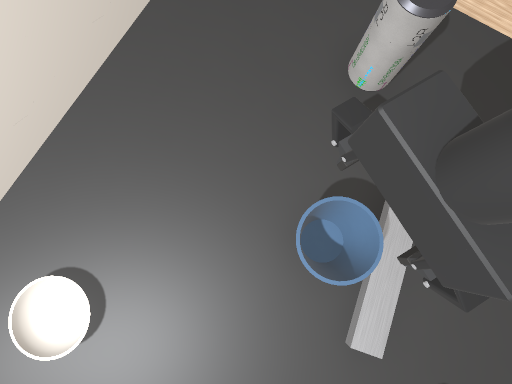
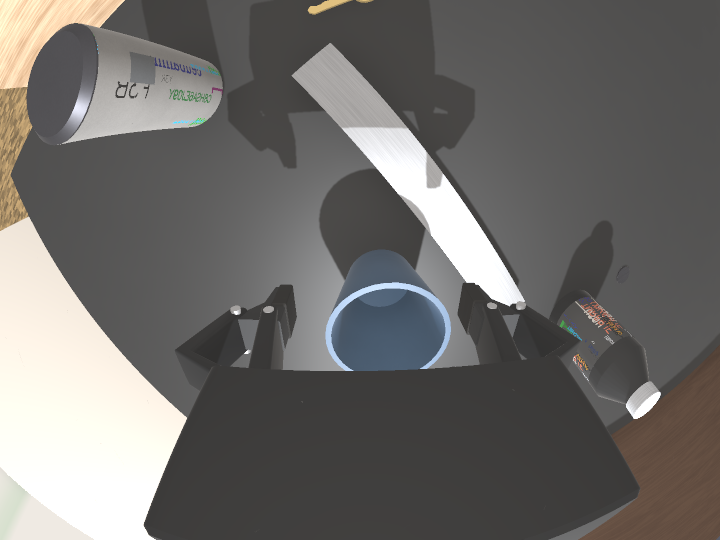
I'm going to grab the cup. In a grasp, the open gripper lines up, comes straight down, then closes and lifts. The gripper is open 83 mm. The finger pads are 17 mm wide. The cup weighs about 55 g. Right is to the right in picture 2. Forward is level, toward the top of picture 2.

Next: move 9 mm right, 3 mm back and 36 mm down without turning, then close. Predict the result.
It slips out as the fingers close.

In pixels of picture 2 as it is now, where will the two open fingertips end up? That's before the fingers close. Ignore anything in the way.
(320, 274) and (454, 273)

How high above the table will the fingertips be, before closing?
57 mm
